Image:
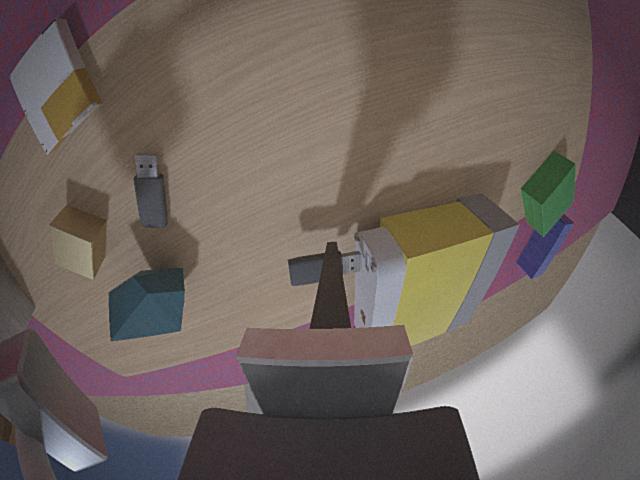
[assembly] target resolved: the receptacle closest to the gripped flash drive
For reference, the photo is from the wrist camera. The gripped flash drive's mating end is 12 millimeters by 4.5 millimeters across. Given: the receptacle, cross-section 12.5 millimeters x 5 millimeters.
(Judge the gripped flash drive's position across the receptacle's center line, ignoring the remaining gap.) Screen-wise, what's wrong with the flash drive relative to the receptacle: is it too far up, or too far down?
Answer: It's too far up on the screen.

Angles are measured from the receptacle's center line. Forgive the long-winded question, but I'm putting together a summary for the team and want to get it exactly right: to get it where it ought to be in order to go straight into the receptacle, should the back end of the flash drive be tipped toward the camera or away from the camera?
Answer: Away

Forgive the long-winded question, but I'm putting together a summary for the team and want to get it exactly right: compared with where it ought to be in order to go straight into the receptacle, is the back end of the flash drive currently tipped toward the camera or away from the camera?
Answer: Toward

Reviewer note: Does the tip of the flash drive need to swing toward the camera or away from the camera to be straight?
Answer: The tip needs to swing 4.5° toward the camera.

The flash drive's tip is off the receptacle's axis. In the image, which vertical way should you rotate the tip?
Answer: Up

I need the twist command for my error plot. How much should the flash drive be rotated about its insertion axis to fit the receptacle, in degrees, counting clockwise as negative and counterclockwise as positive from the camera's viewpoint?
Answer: -15.0°
